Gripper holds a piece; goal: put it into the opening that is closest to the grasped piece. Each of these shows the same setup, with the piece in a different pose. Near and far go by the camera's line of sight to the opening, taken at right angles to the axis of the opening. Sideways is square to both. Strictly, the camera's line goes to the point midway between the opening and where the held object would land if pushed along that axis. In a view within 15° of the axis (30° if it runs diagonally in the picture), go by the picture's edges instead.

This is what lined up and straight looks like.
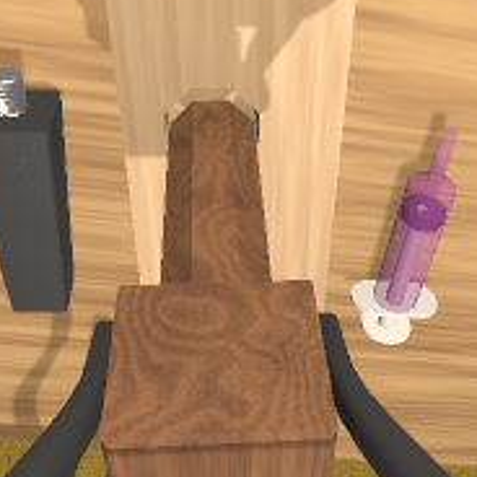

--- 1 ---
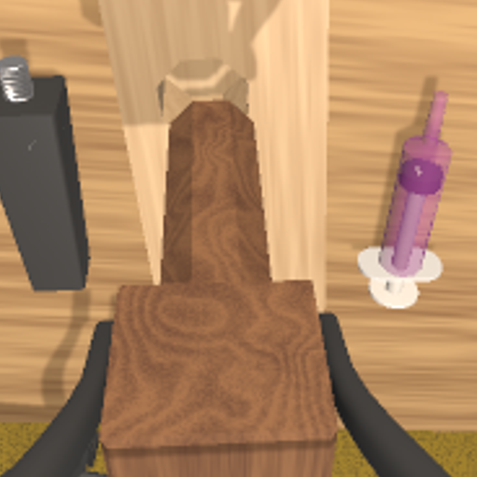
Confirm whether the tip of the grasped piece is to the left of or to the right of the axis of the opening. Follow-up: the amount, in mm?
Right, 2.1 mm
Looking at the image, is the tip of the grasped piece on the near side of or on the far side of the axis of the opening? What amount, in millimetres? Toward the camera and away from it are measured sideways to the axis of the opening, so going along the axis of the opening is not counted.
Far side, 0.7 mm
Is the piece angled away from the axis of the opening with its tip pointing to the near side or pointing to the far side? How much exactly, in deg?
0 degrees
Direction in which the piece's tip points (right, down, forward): [-0.06, -0.65, 0.76]

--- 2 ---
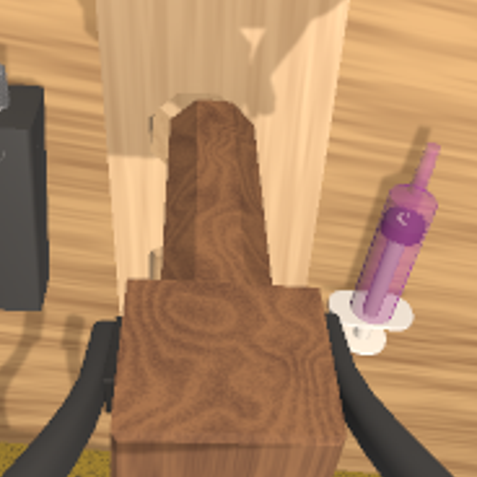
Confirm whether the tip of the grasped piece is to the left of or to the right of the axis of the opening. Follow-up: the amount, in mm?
Right, 3.6 mm
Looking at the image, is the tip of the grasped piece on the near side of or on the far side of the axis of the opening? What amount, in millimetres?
Near side, 0.3 mm
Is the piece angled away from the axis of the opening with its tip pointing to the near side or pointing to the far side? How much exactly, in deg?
0 degrees
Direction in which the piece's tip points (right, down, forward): [-0.06, -0.65, 0.76]

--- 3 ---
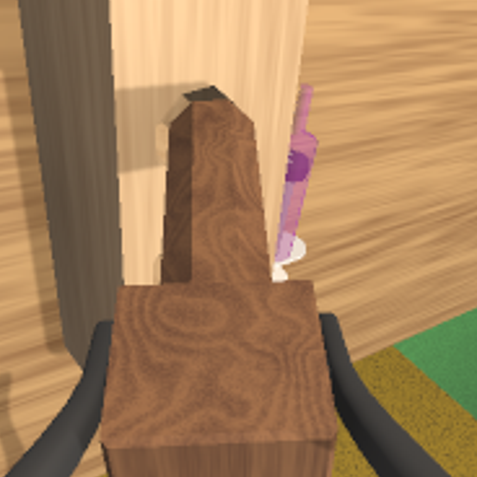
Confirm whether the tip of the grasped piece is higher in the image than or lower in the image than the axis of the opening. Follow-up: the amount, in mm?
Higher, 1.9 mm
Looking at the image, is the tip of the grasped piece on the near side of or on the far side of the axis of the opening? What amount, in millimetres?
Near side, 0.8 mm
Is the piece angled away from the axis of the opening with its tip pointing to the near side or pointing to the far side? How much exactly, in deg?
Far side, 25 degrees
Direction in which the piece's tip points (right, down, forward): [-0.06, -0.65, 0.76]

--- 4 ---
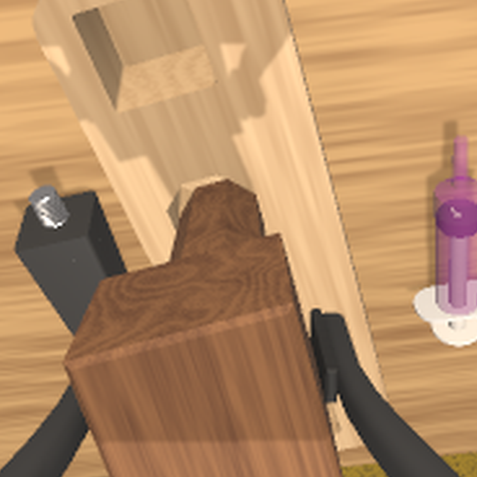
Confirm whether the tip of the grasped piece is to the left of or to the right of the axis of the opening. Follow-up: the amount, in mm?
Right, 2.7 mm
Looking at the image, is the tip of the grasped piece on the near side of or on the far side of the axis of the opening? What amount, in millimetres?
Near side, 3.1 mm
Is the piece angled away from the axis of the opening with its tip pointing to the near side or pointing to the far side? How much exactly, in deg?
Far side, 21 degrees
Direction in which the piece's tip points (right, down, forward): [-0.03, -0.33, 0.94]

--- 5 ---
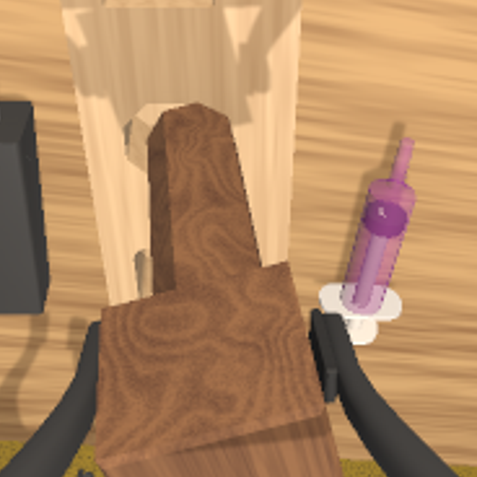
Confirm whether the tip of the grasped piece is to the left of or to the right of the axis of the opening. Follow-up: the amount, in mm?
Right, 5.9 mm
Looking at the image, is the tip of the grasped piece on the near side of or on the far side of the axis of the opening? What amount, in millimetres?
Near side, 7.4 mm
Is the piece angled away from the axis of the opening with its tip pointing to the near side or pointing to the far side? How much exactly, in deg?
Far side, 1 degree
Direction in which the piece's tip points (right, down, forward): [-0.13, -0.63, 0.77]

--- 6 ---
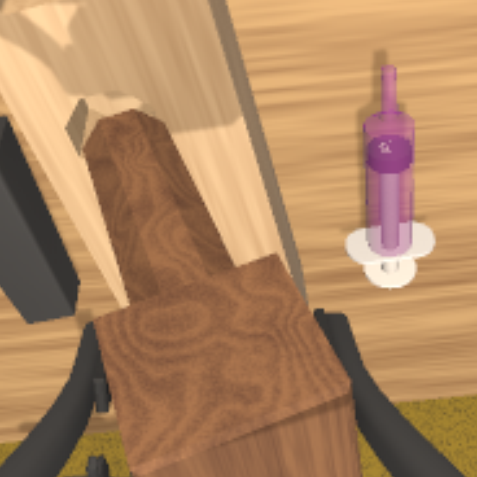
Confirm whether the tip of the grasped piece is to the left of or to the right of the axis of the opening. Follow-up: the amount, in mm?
Right, 3.6 mm
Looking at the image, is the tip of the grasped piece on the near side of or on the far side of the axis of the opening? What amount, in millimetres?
Near side, 3.6 mm
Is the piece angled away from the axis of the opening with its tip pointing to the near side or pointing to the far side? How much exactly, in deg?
Far side, 7 degrees
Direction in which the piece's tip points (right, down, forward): [-0.33, -0.60, 0.73]
